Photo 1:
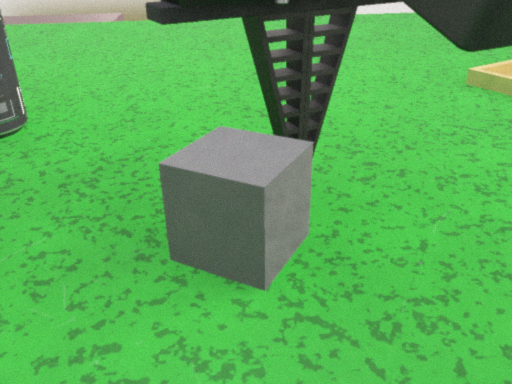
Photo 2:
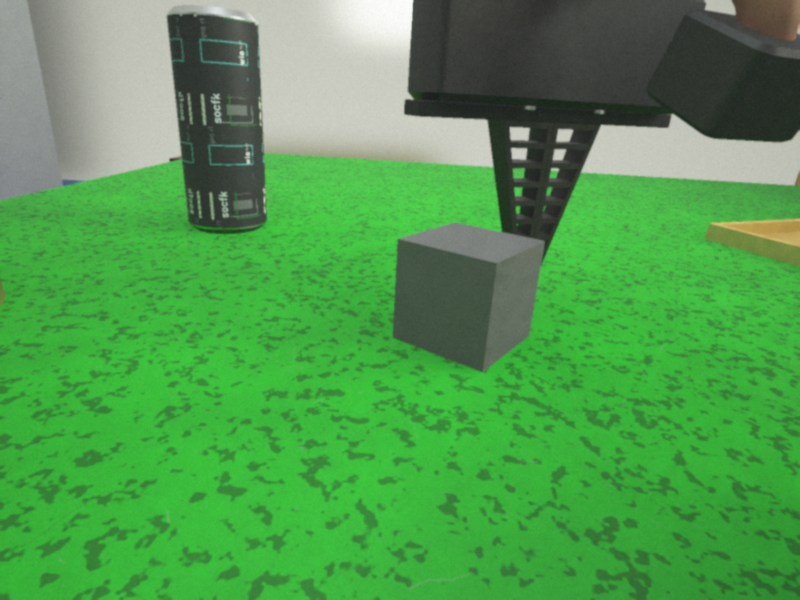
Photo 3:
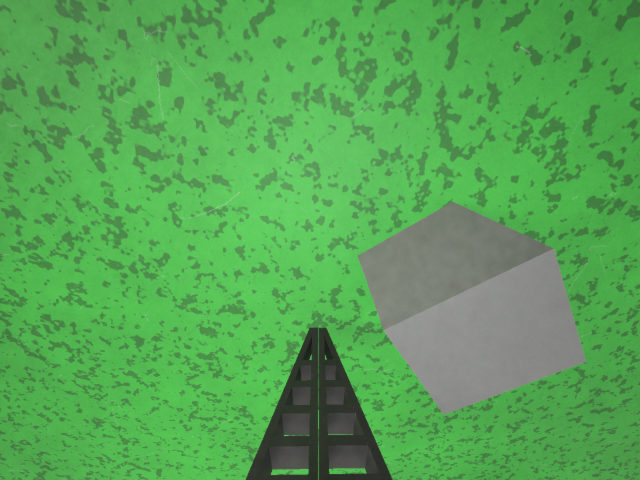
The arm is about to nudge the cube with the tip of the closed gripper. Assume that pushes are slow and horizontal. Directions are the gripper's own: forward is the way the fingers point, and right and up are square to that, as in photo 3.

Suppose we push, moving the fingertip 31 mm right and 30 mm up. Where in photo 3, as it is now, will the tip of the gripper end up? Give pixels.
(396, 277)

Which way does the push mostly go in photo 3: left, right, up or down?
right

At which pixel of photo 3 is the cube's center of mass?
(448, 298)

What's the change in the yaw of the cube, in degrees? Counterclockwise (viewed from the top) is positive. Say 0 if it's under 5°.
-17
